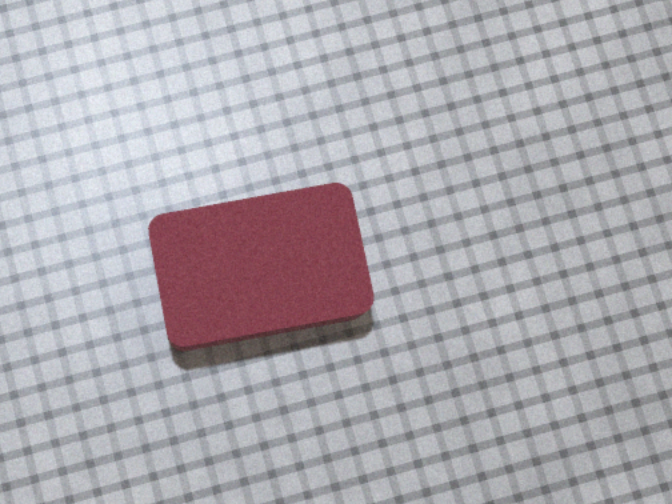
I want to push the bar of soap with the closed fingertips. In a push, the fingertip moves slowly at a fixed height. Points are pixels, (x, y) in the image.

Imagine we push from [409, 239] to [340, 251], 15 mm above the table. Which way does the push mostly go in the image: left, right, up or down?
left

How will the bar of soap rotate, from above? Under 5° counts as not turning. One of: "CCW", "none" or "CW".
none
